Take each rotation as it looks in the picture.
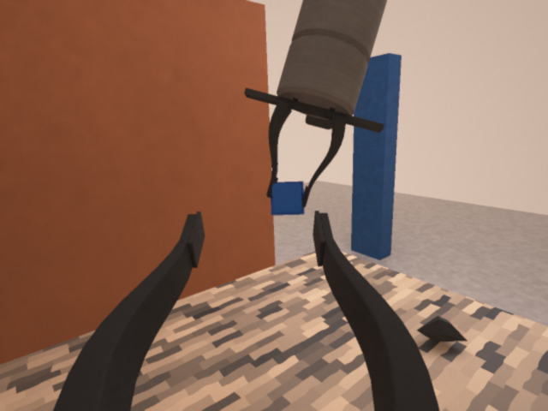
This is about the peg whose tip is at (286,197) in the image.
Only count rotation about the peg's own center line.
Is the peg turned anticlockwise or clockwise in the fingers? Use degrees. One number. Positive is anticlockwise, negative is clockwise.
18
